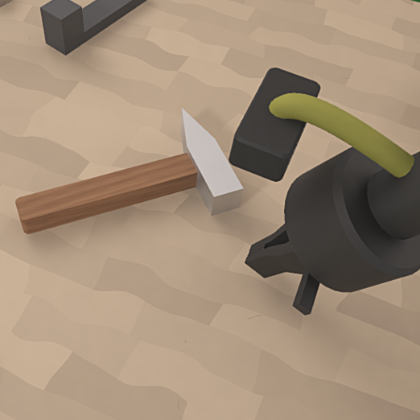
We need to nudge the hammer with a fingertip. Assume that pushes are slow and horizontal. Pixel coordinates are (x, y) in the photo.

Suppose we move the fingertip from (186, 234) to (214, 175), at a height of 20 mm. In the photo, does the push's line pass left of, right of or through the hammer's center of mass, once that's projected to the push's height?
Right of it

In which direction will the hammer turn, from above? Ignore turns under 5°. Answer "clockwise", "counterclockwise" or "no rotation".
counterclockwise
